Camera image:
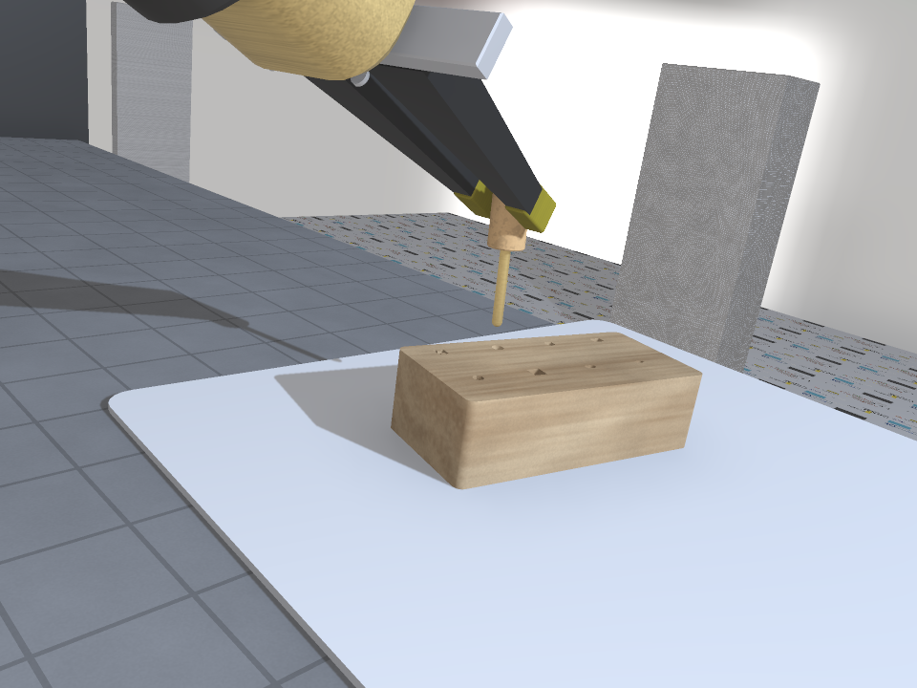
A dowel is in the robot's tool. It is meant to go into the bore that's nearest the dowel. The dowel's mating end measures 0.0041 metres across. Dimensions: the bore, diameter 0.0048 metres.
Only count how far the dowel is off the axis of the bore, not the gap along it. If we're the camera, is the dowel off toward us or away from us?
away from us
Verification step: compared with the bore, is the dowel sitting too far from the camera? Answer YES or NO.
YES
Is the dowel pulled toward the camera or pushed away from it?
pushed
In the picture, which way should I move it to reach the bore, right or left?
right
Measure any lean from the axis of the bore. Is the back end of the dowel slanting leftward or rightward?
It slants leftward.
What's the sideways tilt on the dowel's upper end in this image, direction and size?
Left, 2°
